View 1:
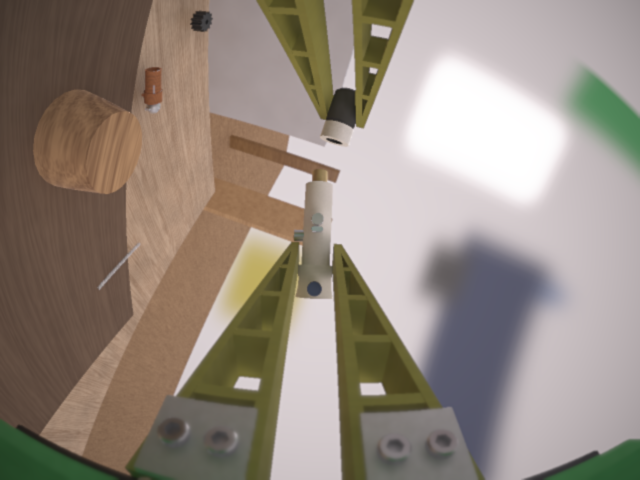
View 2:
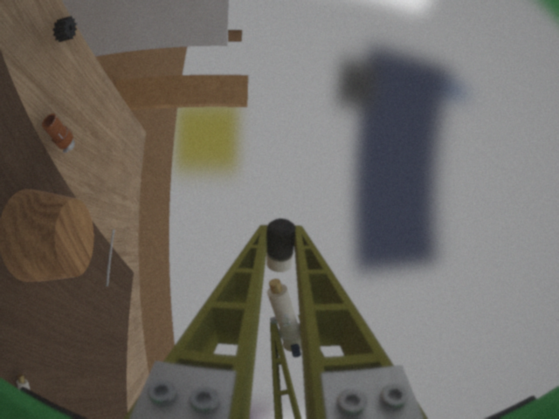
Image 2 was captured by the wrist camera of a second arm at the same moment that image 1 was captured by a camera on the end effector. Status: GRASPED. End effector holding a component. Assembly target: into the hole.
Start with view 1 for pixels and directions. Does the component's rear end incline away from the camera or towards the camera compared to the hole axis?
towards

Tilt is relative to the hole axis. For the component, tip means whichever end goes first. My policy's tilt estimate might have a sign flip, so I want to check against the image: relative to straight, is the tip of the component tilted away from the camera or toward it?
The tip is tilted away from the camera.

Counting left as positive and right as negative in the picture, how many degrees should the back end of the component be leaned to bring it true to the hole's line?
14°

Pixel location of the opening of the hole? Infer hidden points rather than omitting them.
[334, 141]

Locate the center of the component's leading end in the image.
[320, 171]

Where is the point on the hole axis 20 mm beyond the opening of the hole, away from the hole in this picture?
[320, 184]

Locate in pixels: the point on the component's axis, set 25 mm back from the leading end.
[317, 228]

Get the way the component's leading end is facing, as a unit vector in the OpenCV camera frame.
[0.05, -0.99, 0.11]

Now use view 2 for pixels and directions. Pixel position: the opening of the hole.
[279, 263]

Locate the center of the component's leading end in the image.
[274, 282]

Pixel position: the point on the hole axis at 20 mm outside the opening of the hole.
[277, 289]

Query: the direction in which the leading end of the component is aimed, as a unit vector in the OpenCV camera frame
[-0.24, -0.90, -0.37]

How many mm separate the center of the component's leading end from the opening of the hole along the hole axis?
14.4 mm

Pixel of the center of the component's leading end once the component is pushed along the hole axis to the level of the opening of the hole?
[275, 262]

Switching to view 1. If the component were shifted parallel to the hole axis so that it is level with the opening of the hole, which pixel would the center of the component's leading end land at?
[330, 140]

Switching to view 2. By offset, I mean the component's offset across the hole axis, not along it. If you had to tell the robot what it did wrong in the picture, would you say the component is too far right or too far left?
I'd say it's too far left.

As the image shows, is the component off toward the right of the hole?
No
